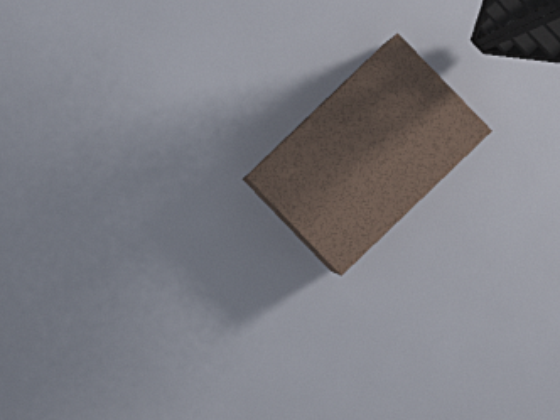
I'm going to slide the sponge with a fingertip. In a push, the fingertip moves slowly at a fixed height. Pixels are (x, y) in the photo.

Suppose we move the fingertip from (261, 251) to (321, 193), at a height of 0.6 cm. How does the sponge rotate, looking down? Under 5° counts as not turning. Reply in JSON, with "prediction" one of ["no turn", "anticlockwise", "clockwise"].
{"prediction": "no turn"}
